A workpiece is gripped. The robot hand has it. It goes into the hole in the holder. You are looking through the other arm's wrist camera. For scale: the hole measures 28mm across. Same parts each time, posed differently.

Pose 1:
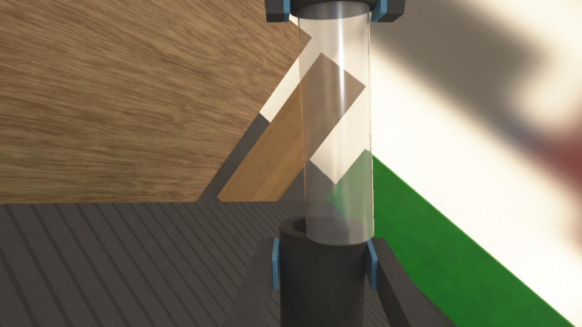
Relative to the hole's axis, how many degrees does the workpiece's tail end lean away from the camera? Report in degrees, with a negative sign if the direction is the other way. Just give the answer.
0

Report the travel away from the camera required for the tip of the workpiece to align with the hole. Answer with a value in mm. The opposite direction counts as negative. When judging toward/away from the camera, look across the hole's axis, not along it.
17
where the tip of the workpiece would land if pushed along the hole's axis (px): (340, 237)
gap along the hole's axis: 1 mm

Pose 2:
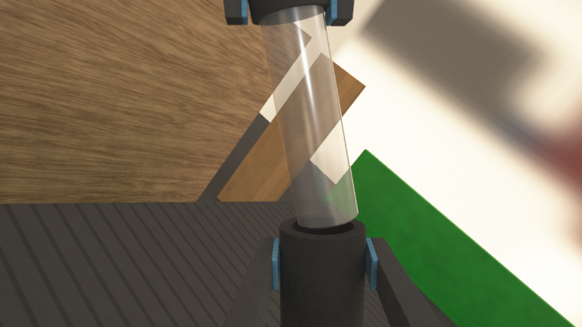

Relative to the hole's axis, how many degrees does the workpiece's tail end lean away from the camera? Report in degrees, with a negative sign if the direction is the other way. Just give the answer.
-2

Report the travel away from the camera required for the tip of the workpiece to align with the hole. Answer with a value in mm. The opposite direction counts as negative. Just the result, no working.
2
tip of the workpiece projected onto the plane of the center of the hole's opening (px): (328, 226)
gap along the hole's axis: 4 mm

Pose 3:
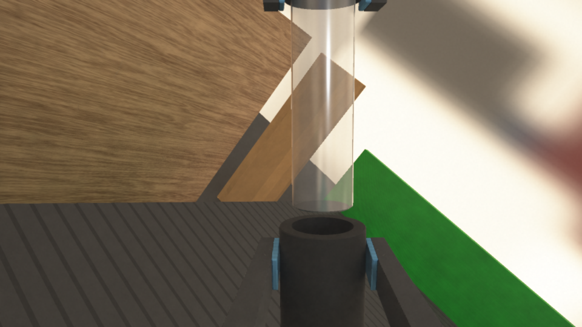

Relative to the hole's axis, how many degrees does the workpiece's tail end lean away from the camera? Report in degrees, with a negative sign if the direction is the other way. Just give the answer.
0

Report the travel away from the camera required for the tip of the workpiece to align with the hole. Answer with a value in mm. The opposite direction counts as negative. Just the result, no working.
0
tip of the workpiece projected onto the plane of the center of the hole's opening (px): (322, 225)
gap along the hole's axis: 9 mm

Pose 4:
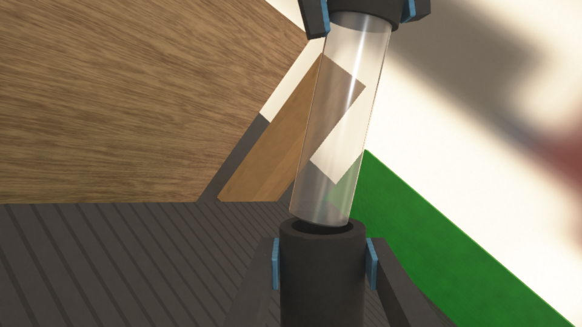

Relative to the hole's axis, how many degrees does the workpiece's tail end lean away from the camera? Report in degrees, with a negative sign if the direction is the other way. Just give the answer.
2

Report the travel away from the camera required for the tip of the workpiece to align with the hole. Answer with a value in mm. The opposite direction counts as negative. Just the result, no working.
-2
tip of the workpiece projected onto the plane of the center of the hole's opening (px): (317, 224)
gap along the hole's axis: 3 mm

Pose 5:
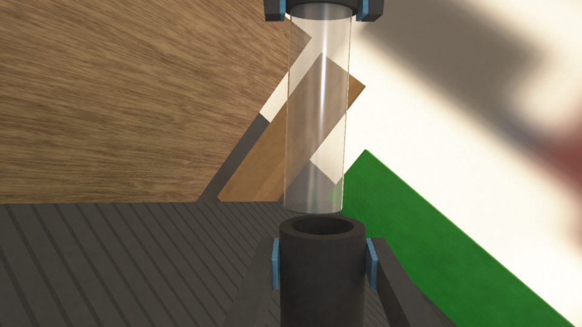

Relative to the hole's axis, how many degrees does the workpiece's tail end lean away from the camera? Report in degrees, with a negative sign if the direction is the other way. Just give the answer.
1

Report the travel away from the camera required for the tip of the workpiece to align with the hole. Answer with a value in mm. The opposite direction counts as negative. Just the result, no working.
-6
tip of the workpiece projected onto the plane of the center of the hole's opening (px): (312, 221)
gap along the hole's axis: 6 mm

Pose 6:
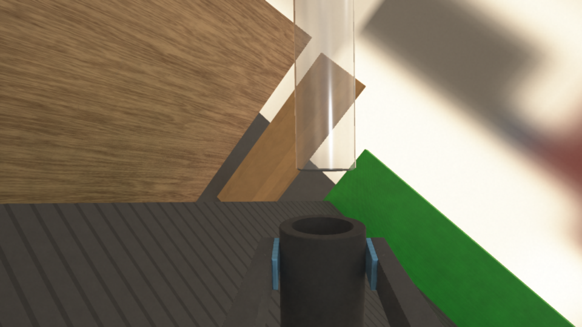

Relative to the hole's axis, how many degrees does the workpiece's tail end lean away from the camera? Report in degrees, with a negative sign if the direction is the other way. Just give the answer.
5

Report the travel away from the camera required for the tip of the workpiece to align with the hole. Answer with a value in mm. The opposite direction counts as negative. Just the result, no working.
-5
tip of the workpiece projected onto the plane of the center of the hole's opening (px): (325, 222)
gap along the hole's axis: 25 mm

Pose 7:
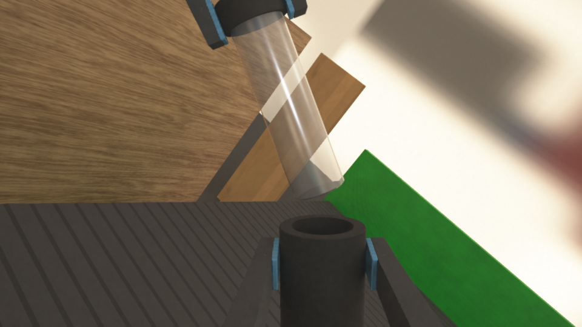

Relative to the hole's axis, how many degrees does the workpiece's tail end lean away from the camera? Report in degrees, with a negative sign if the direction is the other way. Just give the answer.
-2

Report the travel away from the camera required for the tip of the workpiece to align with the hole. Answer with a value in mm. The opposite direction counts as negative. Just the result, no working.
-27
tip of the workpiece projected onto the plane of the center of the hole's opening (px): (319, 210)
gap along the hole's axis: 11 mm
